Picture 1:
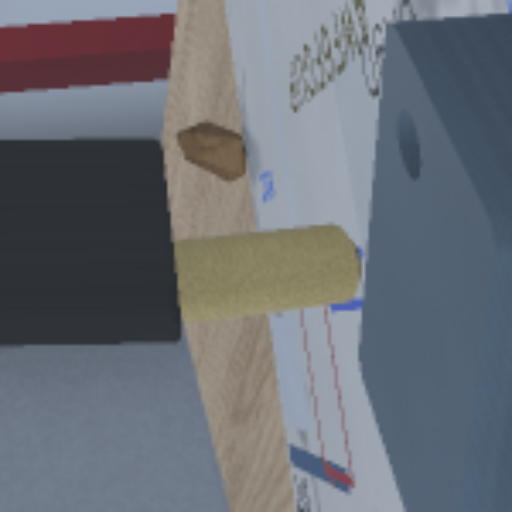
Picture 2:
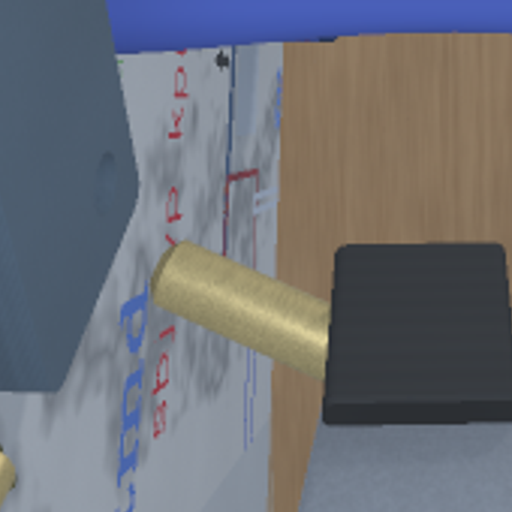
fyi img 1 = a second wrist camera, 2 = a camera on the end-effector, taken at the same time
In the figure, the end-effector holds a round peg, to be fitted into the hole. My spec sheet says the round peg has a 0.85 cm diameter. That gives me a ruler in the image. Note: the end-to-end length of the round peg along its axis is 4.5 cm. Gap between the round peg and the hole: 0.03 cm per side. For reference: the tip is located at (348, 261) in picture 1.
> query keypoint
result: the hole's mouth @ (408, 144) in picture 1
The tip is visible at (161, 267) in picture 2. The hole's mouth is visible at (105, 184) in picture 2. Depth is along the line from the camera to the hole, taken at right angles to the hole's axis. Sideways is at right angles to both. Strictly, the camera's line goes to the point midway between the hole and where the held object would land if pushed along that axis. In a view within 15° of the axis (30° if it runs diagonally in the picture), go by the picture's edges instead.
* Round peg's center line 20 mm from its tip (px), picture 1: (201, 279)
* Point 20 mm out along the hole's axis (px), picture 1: (259, 156)
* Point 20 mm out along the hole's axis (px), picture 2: (242, 185)
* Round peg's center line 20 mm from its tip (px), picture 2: (301, 331)
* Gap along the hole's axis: 12.9 mm
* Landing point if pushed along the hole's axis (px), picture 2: (63, 266)
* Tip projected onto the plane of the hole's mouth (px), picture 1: (453, 252)
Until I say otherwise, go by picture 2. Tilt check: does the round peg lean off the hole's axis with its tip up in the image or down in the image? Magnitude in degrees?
Up, 21.1 degrees
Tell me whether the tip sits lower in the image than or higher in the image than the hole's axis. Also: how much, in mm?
Lower, 10.6 mm
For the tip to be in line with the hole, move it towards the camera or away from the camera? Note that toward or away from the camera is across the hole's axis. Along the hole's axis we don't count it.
Away
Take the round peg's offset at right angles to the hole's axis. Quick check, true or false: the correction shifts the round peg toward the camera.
False
